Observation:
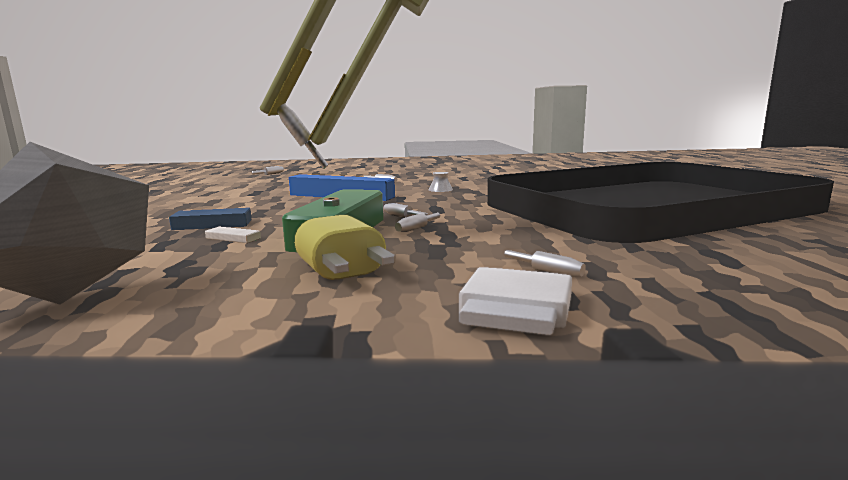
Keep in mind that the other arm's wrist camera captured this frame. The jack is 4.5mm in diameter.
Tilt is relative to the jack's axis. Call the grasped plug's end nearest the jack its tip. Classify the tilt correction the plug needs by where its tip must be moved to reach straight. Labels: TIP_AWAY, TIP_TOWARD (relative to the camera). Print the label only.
TIP_AWAY
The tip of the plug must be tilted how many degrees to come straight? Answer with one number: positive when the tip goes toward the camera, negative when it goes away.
-7.3°
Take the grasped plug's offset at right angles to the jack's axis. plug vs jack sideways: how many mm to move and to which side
1.6 mm, right
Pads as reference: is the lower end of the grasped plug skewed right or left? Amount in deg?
right, 66.8°
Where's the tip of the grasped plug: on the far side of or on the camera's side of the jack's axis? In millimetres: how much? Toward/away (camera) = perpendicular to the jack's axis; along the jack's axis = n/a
Unclear from this view: somewhere between 11.0 mm to the camera's side and 4.0 mm to the far side. I'd look again from closer, or from another side.
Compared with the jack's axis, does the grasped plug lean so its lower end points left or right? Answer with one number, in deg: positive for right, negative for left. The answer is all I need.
33.3
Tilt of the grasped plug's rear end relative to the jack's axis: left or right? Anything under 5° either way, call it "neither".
left
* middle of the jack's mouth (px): [331, 198]
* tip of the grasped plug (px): [326, 167]
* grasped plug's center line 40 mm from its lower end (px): [283, 109]
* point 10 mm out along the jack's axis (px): [329, 182]
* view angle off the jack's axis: 79.9°
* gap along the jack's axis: 19.6 mm
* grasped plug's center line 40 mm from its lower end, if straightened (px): [321, 96]
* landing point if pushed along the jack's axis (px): [328, 200]
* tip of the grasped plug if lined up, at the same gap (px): [328, 166]
